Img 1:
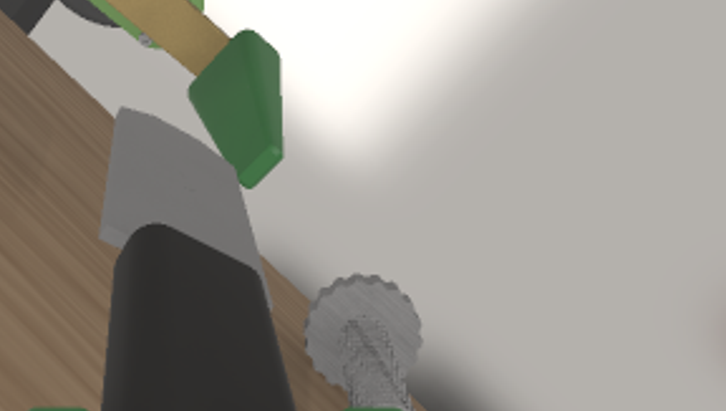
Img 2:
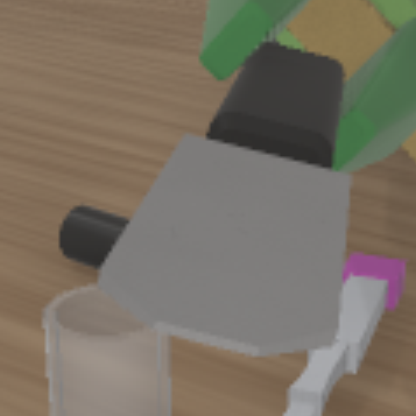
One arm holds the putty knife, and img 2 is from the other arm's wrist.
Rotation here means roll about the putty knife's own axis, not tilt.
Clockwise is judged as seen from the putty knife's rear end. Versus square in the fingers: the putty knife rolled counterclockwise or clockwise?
clockwise
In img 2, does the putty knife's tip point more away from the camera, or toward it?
toward
